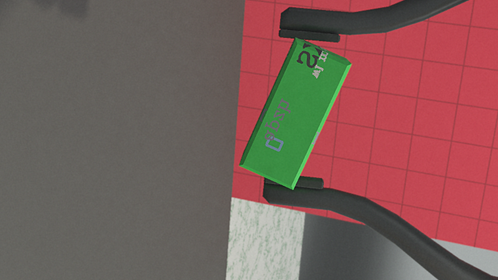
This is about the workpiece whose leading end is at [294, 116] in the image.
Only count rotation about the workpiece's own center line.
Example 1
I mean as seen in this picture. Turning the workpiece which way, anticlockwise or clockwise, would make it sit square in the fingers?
anticlockwise
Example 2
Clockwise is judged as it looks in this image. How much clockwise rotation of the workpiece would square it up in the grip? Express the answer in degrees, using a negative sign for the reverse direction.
-18.4
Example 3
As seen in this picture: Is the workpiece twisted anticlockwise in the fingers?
no
